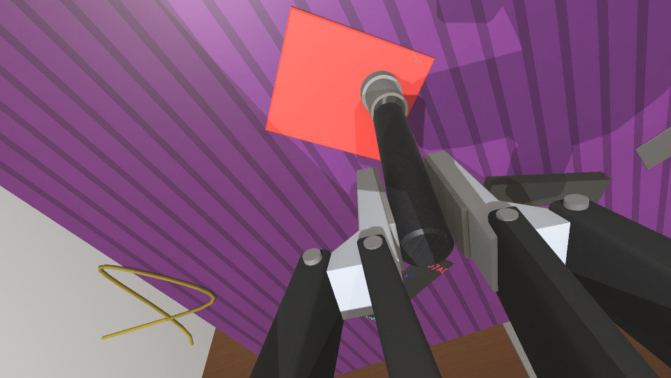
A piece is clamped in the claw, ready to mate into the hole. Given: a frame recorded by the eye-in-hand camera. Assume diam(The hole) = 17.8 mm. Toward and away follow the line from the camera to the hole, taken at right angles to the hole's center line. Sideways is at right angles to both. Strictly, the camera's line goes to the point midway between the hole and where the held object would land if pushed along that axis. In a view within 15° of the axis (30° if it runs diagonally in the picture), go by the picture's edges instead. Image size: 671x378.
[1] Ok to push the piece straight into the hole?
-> No. Tilt the piece's back end 4° right, pivoting on its leading end. Shift the piece 1.6 mm right and 1.7 mm to the far side. Then push it straight in.
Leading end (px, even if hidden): (388, 116)
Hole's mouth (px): (389, 111)
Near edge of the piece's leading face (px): (383, 105)
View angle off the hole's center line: 25°
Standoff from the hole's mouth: 9.1 mm
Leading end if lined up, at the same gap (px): (392, 118)
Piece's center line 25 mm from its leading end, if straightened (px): (398, 138)
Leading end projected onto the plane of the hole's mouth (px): (385, 110)
